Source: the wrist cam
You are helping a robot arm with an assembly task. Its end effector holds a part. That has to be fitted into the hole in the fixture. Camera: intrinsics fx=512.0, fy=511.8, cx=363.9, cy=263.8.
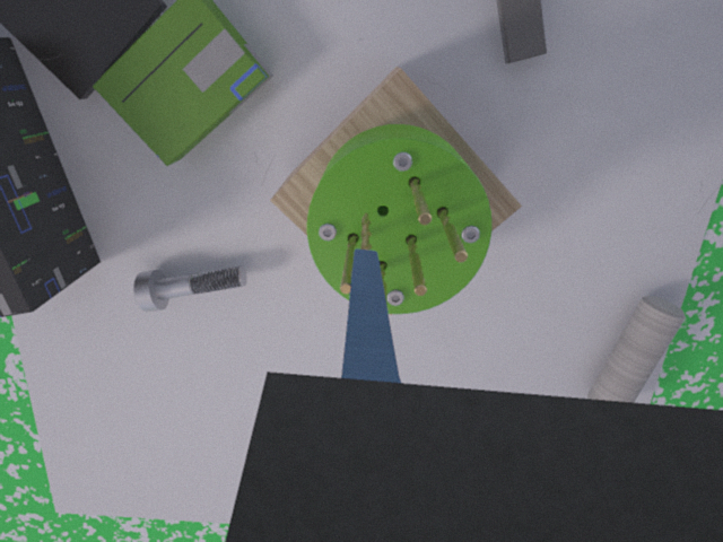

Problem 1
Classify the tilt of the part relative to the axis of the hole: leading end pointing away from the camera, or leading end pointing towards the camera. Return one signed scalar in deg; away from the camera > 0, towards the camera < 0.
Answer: -7
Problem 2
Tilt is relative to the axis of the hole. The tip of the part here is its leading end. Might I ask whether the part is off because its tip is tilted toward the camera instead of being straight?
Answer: Yes
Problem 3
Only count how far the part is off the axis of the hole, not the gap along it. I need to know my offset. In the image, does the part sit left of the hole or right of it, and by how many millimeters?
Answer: Left of it, 5.8 mm
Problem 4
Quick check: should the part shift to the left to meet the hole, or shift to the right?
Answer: It should shift to the right.
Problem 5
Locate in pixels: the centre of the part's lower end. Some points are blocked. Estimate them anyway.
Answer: (366, 217)
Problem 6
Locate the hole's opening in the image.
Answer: (383, 211)
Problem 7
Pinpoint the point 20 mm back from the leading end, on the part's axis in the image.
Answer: (366, 243)
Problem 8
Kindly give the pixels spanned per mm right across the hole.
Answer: 2.8
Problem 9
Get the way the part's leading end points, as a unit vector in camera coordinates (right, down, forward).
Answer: [0.00, -0.49, 0.87]
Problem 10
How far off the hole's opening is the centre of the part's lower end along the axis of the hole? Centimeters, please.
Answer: 0.87 cm
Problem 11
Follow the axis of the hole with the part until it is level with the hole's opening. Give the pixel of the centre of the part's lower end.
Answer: (367, 210)
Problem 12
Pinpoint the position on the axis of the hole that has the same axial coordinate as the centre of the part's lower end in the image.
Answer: (383, 218)
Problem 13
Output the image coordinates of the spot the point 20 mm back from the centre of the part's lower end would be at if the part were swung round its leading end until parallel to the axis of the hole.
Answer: (365, 236)
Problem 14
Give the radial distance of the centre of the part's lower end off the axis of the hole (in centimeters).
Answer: 0.58 cm
